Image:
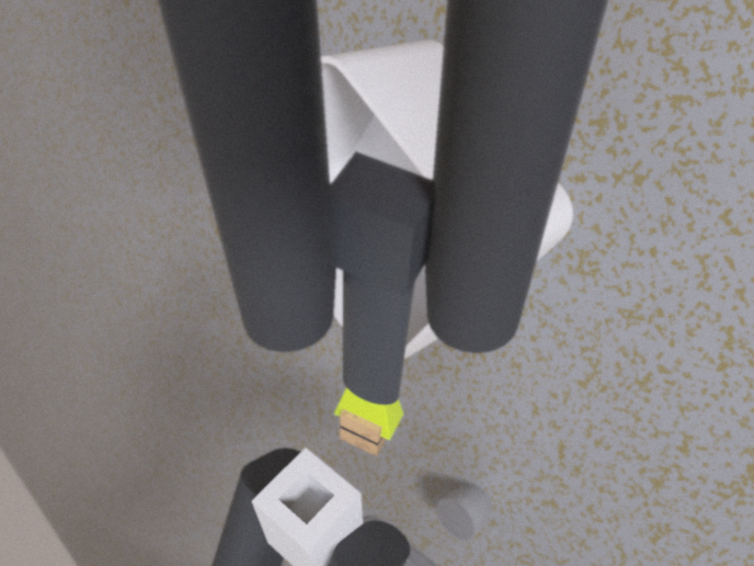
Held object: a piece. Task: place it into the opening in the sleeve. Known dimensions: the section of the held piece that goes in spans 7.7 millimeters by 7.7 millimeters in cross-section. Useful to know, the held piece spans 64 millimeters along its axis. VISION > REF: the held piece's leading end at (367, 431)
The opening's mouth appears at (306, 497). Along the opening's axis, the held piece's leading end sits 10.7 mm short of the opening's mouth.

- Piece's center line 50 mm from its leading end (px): (378, 267)
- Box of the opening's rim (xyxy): [277, 470, 334, 525]
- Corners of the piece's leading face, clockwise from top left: (359, 407), (394, 424), (376, 457), (340, 439)
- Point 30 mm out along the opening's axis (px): (289, 424)
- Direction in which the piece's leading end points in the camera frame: [-0.03, 0.56, 0.83]
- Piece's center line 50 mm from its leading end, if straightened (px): (361, 254)
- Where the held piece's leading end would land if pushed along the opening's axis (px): (368, 456)
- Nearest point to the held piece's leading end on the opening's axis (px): (301, 474)
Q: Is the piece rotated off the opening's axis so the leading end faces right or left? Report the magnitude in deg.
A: Left, 2.2 degrees
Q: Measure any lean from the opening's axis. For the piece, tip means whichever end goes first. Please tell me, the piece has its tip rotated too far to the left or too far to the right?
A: Too far to the left.
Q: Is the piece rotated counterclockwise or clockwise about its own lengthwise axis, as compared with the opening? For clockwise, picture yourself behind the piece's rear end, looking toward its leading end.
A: Counterclockwise
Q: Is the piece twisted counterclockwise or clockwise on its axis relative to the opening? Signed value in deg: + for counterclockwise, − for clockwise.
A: 14.3
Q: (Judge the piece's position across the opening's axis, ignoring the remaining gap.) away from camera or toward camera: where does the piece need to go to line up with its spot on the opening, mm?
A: toward camera, 7 mm
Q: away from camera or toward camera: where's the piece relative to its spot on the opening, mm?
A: away from camera, 7 mm
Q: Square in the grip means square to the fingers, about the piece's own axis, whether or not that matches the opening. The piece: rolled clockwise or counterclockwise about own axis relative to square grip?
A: Clockwise
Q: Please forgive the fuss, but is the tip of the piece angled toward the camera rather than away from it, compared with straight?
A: No
